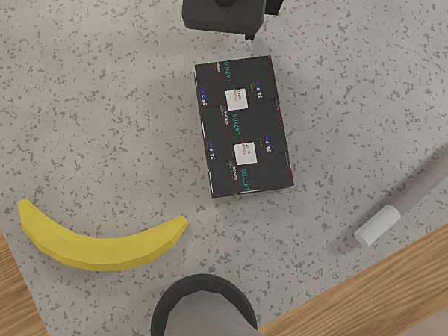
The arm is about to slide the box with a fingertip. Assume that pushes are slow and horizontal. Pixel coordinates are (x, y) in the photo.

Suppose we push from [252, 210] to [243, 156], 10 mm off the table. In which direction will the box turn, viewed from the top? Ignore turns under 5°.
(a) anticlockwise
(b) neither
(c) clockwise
b
